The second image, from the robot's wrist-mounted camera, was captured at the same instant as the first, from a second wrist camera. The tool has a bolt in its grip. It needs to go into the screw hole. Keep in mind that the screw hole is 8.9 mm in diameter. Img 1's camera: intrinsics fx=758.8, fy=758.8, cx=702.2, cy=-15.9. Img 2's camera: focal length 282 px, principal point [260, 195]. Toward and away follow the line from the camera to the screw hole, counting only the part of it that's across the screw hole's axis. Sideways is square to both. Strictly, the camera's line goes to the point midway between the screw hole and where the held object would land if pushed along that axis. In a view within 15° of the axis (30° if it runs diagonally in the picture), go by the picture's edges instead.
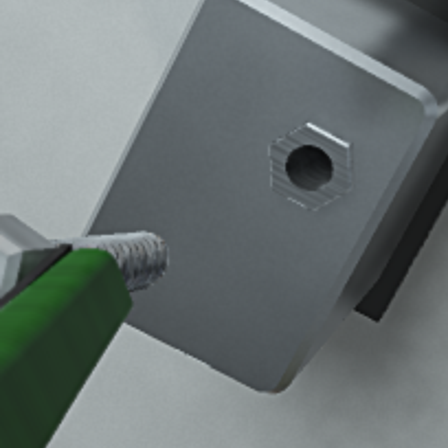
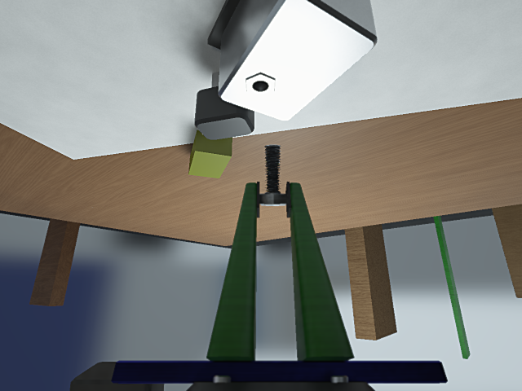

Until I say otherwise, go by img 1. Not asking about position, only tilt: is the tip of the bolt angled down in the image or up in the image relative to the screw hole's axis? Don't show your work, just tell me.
down
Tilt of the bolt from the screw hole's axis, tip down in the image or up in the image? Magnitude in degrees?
down, 18°
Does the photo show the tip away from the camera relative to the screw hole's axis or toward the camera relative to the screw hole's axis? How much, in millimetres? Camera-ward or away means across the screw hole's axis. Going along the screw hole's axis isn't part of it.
away, 5.0 mm
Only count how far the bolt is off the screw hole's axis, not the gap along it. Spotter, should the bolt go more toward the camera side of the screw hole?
Yes
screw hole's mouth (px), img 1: [309, 168]
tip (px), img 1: [142, 260]
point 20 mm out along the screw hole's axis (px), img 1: [245, 213]
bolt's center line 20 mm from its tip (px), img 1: [18, 277]
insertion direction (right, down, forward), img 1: [0.00, -0.12, 0.99]
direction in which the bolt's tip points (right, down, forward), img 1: [0.01, 0.25, 0.97]
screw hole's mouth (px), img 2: [260, 86]
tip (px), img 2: [272, 145]
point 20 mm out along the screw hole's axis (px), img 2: [260, 119]
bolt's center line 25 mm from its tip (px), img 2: [272, 198]
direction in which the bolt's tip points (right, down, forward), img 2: [-0.01, -1.00, -0.05]
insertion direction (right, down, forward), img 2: [0.00, -0.95, 0.32]
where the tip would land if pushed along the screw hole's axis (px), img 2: [271, 85]
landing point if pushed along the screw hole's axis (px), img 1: [279, 170]
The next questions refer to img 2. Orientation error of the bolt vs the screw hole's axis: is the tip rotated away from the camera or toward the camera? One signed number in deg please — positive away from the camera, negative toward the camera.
-22
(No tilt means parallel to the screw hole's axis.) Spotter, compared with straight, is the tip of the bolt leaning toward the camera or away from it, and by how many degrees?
Toward the camera, 22°
